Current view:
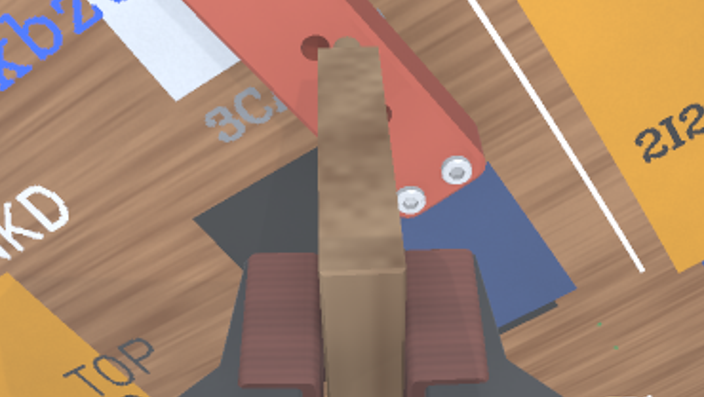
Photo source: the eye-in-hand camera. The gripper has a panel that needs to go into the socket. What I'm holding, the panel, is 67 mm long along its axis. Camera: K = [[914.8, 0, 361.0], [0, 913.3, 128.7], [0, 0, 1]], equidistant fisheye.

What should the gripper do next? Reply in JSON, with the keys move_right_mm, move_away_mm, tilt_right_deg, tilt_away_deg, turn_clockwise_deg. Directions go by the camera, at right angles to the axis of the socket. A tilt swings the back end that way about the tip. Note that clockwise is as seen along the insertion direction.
{"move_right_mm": -0.1, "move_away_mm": -0.1, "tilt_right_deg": -1, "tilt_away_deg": 1, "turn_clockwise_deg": -38}
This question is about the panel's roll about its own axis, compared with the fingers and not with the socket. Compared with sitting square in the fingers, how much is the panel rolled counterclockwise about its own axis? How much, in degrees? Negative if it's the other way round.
0
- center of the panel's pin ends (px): (348, 92)
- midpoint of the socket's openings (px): (347, 82)
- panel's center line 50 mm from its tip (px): (359, 276)
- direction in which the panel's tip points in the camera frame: [-0.04, -0.53, 0.85]
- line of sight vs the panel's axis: 30°
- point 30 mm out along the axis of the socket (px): (350, 177)
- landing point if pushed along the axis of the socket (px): (347, 82)
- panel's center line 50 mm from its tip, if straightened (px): (354, 279)
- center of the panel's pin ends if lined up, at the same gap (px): (347, 91)
